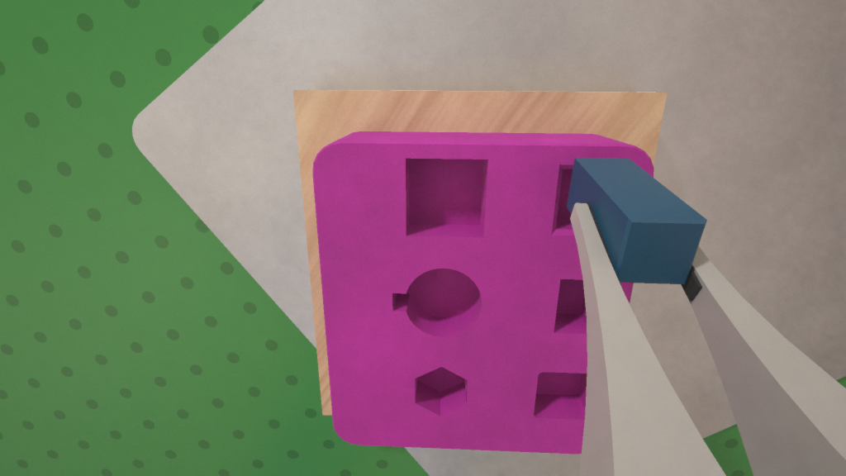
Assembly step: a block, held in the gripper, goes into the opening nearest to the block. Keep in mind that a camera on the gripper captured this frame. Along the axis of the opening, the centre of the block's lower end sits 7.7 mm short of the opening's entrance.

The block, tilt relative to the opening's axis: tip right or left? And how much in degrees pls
right, 1°

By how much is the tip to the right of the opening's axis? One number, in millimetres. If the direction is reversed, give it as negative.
-2.3

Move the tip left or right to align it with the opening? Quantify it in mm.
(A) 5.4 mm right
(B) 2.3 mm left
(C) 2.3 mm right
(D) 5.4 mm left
C

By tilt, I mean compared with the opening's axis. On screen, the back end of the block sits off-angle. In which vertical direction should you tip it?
Up

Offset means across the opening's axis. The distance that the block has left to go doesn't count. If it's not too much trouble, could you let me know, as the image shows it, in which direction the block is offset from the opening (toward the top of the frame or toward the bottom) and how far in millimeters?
Toward the top of the frame, 8.8 mm

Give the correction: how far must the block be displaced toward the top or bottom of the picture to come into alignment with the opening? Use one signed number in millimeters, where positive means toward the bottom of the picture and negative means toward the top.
+8.8 mm

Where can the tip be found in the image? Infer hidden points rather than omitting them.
(596, 182)

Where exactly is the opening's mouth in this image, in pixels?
(592, 201)

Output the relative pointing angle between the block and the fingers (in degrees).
17°

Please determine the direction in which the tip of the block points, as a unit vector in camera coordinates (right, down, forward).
[0.06, -0.46, 0.89]

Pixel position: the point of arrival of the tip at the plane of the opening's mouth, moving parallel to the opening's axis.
(589, 178)
